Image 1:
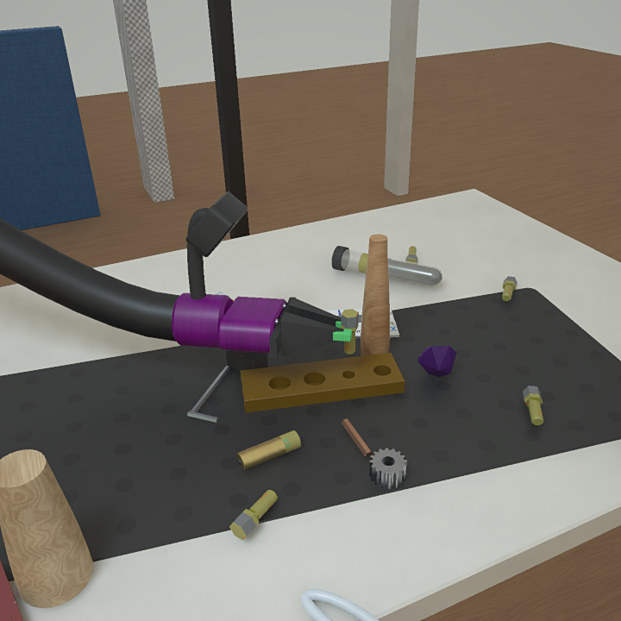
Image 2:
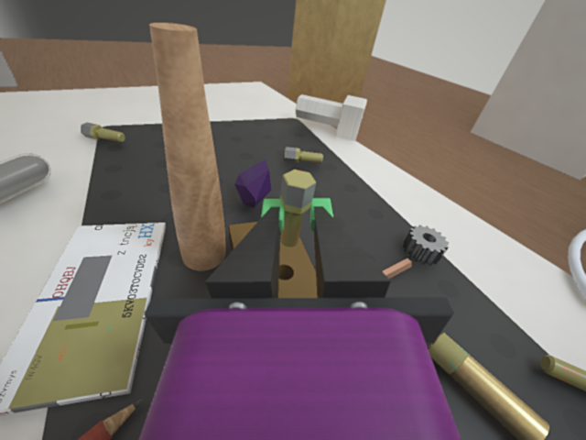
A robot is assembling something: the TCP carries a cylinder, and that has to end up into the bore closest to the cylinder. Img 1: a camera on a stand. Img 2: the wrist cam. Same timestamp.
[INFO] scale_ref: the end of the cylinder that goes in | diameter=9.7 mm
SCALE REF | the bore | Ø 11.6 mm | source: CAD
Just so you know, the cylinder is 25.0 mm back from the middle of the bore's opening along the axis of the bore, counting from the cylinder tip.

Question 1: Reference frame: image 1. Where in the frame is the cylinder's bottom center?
(349, 351)
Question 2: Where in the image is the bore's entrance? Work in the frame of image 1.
(348, 374)
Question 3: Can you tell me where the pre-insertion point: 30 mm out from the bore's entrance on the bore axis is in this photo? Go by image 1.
(348, 347)
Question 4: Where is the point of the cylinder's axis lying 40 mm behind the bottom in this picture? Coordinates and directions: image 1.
(350, 313)
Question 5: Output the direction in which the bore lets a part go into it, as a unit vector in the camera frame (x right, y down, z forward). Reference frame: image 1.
[0.02, 0.85, 0.52]
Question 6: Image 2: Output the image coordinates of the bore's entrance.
(284, 272)
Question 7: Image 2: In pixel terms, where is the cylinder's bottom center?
(289, 242)
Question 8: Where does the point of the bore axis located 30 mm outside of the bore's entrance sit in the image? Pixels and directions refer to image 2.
(290, 236)
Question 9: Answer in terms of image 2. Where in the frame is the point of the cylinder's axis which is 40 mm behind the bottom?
(299, 178)
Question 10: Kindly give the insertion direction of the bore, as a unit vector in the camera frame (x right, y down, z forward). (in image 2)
[-0.12, 0.76, 0.64]
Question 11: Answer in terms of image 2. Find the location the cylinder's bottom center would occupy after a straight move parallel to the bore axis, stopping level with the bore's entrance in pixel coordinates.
(284, 271)
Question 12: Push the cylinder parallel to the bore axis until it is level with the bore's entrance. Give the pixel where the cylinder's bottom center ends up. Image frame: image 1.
(349, 374)
